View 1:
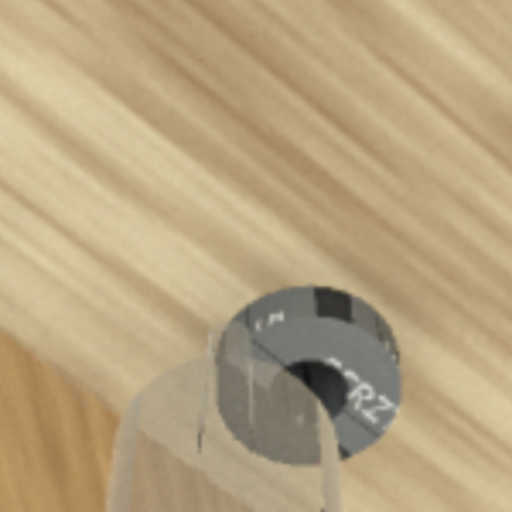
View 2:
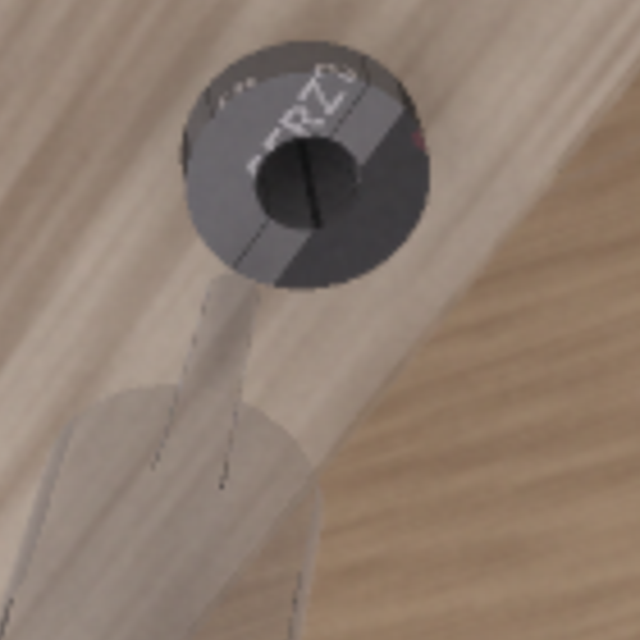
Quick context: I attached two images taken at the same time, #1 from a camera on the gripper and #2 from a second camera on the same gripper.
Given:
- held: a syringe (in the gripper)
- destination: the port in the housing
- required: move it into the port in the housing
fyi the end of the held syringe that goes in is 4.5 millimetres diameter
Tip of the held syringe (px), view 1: (229, 339)
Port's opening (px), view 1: (309, 392)
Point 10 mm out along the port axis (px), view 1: (313, 463)
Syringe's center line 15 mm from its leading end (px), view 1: (227, 413)
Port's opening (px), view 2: (308, 183)
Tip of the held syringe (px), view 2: (233, 295)
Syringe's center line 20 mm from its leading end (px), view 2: (189, 470)
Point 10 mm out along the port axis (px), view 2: (322, 257)
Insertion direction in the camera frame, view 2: [-0.05, -0.52, 0.85]
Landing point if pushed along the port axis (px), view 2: (232, 289)
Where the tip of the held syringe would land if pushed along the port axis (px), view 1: (229, 334)
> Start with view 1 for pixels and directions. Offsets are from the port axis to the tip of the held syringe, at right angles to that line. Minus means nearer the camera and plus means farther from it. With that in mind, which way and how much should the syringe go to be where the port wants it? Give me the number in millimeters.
+6.6 mm
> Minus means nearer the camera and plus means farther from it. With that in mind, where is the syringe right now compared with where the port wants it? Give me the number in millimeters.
-6.6 mm
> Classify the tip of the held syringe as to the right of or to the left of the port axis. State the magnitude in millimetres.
6.8 mm left
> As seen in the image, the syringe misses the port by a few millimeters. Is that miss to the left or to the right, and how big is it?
To the left, 6.8 mm
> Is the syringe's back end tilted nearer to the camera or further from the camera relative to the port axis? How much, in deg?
11.9 degrees nearer
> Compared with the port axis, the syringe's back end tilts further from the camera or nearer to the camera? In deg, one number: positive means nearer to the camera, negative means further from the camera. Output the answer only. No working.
11.9
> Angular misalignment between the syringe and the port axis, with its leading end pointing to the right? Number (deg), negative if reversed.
0.5
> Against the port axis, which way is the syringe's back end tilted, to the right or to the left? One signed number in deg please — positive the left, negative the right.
0.5
